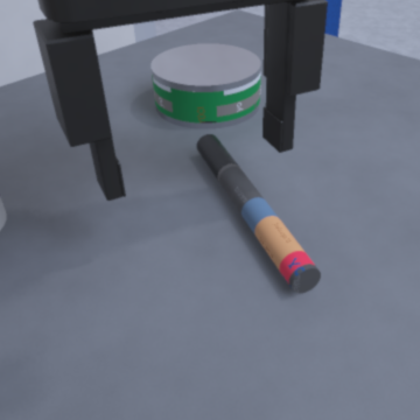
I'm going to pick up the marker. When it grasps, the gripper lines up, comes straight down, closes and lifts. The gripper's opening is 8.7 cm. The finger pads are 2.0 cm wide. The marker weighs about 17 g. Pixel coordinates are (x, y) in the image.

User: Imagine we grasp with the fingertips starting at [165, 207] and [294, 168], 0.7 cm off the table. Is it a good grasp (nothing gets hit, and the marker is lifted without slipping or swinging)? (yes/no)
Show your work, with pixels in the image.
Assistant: Way in: clear.
The fingers overlap it by 0.9 cm from their tips.
Width at the pads: 1.5 cm
Once gripped, the pads press on it head-on.
Weight: about 17 g
Center of mass: [248, 200], 1.8 cm horizontally from the middle of where it's gripped
The pads can hold that.
Answer: yes
